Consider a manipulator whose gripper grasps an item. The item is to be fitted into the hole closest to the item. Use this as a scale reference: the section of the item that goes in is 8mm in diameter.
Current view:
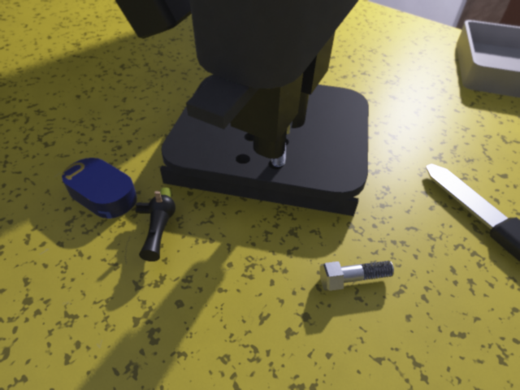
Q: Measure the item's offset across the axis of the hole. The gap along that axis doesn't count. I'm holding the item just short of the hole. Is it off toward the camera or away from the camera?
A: It's off away from the camera.
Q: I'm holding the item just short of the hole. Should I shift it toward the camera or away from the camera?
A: I should shift it toward the camera.
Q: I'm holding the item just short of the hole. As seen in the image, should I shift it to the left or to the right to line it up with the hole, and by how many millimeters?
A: To the left, 1.3 mm
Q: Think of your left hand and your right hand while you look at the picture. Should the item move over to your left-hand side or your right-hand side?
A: It should move over to the left-hand side.
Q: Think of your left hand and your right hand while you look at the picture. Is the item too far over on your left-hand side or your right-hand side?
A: It's too far over on the right-hand side.
